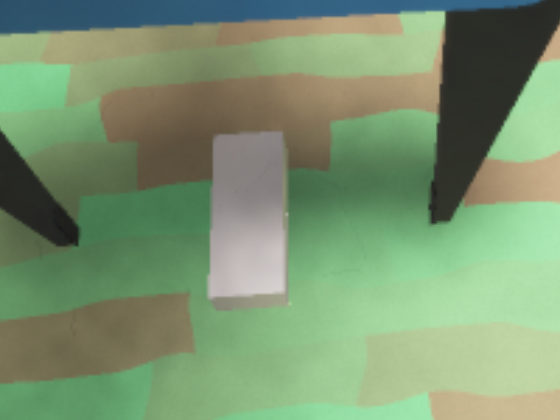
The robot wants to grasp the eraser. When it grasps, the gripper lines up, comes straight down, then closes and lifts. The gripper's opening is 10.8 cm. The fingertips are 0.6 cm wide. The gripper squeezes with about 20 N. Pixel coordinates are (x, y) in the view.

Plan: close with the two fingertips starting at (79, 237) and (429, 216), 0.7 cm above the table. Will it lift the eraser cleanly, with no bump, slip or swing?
Yes
